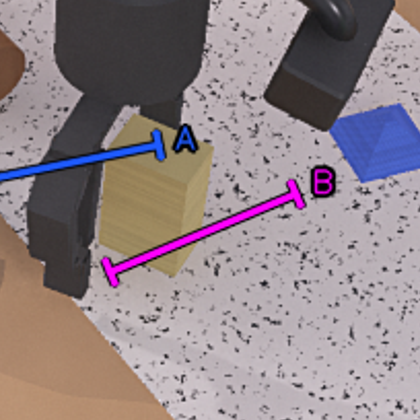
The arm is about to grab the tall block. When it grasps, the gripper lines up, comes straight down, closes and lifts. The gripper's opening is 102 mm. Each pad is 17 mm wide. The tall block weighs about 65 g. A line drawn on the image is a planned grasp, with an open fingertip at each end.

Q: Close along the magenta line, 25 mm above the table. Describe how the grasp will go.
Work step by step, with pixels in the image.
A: Open fingertips: (110, 272) and (295, 194)
Way in: clear.
The fingers overlap it by 41 mm from their tips.
They meet a corner or a slope.
That's too steep for friction to hold.
Answer: It slips out as the fingers close.
